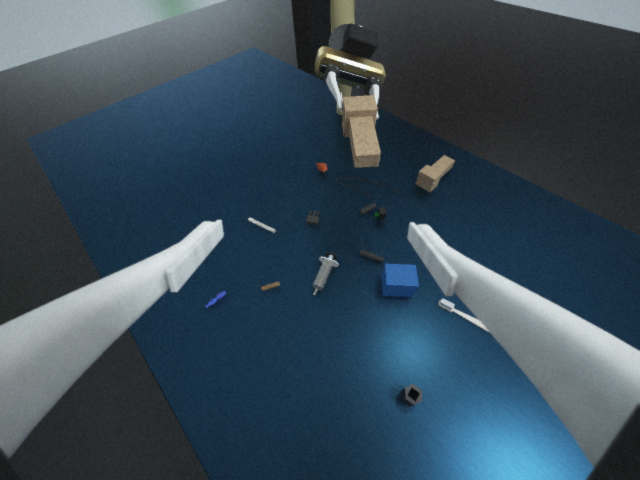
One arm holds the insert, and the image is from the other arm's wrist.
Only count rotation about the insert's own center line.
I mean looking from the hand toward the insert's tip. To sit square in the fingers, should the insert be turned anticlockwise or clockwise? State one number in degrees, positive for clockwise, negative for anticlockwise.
-19
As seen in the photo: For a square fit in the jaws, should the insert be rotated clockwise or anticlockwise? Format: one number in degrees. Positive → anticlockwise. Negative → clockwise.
-19
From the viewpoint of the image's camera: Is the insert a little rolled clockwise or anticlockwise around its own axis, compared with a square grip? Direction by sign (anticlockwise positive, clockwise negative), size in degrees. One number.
19
